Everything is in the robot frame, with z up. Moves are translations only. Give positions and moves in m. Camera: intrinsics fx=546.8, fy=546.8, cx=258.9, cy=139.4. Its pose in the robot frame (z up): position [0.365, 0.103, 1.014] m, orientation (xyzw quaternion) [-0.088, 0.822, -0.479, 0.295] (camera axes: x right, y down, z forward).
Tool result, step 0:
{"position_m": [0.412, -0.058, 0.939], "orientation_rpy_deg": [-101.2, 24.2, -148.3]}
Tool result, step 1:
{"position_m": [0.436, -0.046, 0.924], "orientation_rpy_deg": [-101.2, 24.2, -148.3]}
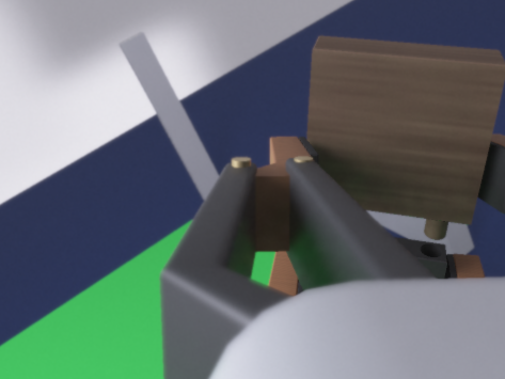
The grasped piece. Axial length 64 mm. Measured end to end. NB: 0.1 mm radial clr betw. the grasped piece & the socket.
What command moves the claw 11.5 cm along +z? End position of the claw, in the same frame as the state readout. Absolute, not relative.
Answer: [0.436, -0.046, 1.039]
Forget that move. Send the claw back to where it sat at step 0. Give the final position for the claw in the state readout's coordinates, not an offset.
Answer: [0.412, -0.058, 0.939]
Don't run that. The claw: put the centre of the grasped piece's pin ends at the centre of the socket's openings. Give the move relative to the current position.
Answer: [0.004, -0.001, -0.008]
